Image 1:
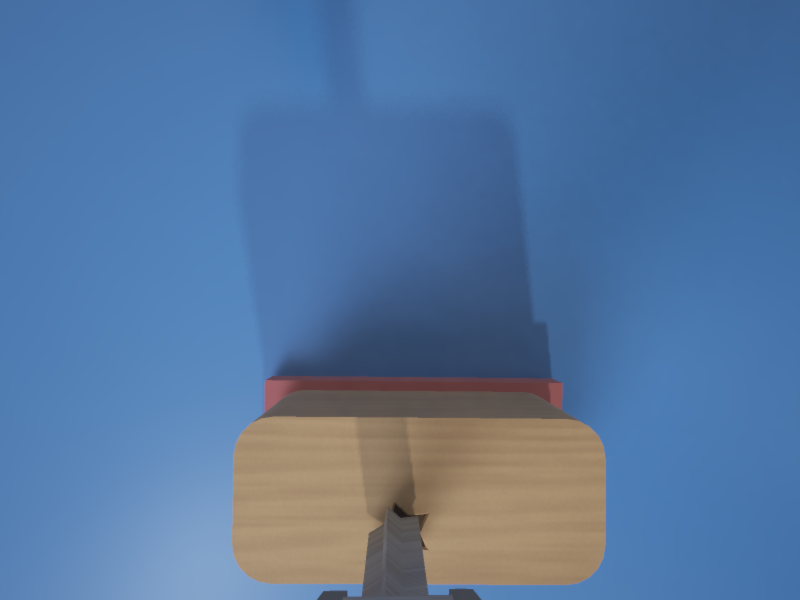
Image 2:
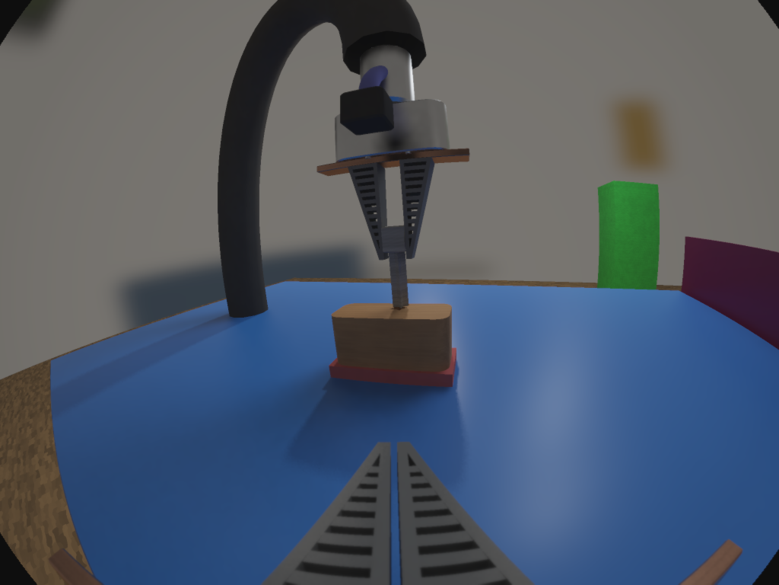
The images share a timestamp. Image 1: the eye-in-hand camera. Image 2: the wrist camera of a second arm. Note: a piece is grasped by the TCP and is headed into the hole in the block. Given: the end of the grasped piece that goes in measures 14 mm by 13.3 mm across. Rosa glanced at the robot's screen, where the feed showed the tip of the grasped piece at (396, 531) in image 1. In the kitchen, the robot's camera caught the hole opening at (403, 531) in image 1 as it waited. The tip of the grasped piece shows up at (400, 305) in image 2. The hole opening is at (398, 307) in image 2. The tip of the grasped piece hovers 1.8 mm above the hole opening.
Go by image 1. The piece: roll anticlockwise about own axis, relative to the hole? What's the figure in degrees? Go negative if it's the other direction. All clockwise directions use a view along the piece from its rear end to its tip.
1

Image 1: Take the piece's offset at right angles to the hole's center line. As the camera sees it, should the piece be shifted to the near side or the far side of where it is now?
the far side

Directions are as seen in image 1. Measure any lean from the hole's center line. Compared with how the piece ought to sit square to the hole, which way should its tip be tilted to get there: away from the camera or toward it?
Toward it

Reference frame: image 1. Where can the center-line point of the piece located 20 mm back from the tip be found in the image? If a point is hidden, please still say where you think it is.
(396, 567)

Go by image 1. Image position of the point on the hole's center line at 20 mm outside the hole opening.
(405, 569)

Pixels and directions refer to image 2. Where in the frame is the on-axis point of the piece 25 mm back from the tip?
(398, 278)

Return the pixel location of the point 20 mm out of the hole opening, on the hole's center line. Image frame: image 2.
(397, 285)

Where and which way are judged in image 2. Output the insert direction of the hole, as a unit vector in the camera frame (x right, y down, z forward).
[0.06, 0.98, 0.21]

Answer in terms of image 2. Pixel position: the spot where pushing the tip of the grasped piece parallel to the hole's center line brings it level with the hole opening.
(400, 307)

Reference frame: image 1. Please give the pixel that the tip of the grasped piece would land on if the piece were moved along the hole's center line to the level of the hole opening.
(396, 528)
